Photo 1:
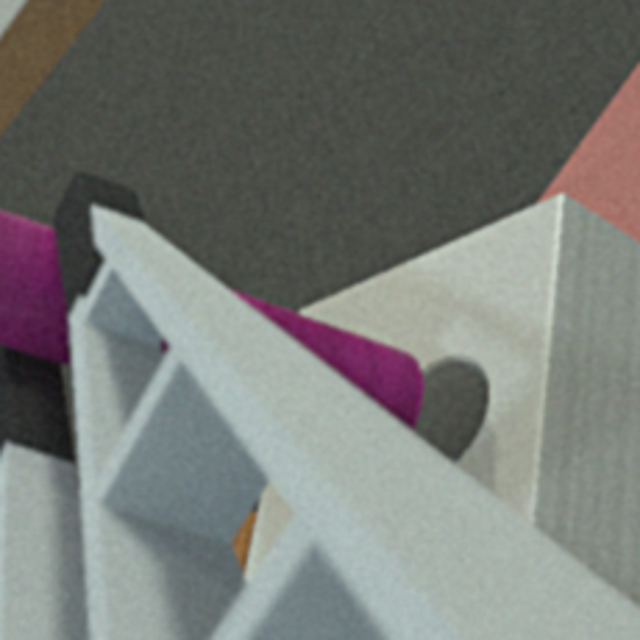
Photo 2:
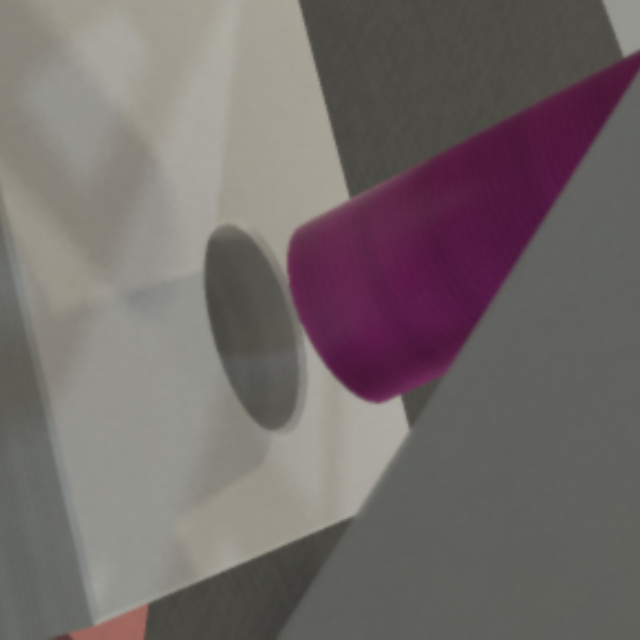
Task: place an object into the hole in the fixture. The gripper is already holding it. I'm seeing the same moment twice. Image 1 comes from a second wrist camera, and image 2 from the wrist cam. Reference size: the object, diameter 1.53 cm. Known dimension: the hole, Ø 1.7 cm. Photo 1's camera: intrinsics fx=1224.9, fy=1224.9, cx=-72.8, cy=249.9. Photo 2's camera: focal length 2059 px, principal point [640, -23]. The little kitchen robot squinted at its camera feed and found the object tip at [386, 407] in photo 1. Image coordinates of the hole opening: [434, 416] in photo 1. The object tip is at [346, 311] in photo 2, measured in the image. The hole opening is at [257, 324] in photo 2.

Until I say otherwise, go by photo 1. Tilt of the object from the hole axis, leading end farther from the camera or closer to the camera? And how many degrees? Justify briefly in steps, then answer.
If it were straight, the object would be seen about 56° from end-on
It's seen about 60° from end-on
Its back end leans 60 - 56 = 4° farther from the camera, so its leading end points closer to the camera
=> closer, 4 degrees
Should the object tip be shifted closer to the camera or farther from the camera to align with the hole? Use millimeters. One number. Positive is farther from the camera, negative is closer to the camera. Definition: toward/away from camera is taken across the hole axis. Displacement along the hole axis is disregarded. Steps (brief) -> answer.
Photo 1: leading end at [386, 407], hole at [434, 416]
Photo 2: leading end at [346, 311], hole at [257, 324]
Let g be the gap along the axis, d the offset away from photo 1's camera, and s the offset downward in photo 1
s ≈ 2.2 mm
In photo 1 it looks 5.4 mm out along the axis: 0.81 g + 0.59 d = 5.4
In photo 2 it looks 1.0 mm across the axis (down is positive): -0.79 d - 0.62 s = 1.0
Solving: g = 8.8 mm, d = -3.0 mm
=> 3.0
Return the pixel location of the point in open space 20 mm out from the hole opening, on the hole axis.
[315, 346]
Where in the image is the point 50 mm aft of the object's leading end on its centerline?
[22, 284]
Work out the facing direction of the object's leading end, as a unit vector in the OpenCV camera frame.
[0.94, 0.32, 0.15]
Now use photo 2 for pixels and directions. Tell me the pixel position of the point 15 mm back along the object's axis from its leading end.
[507, 230]
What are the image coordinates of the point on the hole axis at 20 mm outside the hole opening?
[487, 255]
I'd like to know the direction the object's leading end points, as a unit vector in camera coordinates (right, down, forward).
[-0.85, 0.45, 0.26]
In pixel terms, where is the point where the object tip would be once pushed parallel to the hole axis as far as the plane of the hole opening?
[244, 341]
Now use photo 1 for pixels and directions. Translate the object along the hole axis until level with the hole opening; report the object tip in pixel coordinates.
[438, 438]
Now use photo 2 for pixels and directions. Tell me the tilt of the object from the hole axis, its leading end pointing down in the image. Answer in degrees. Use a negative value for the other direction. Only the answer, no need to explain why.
9
